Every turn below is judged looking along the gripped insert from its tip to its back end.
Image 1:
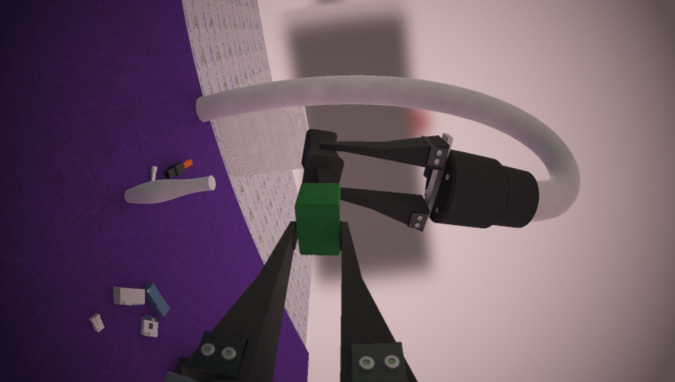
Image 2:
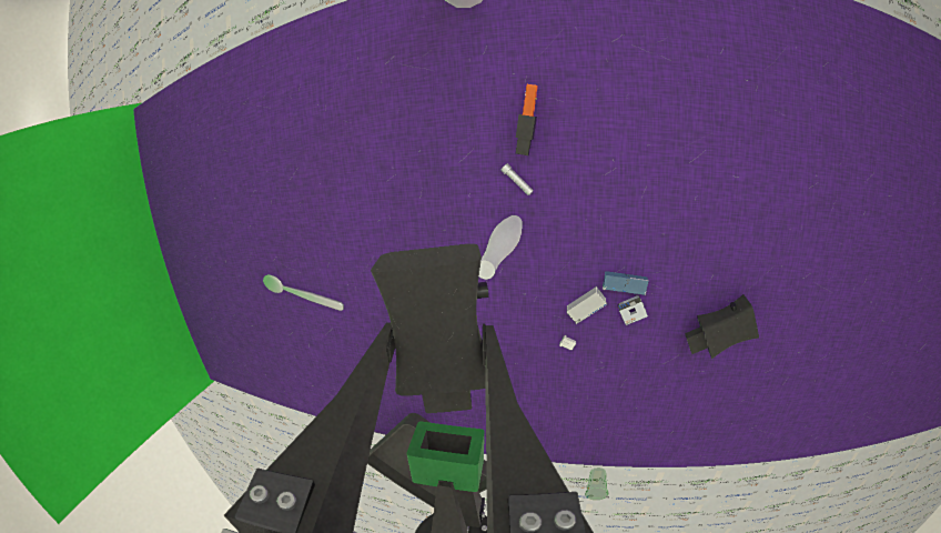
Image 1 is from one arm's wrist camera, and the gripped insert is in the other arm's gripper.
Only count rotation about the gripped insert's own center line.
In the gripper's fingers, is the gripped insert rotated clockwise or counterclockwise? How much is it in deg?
3° clockwise
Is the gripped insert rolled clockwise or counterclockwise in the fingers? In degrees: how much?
3° clockwise
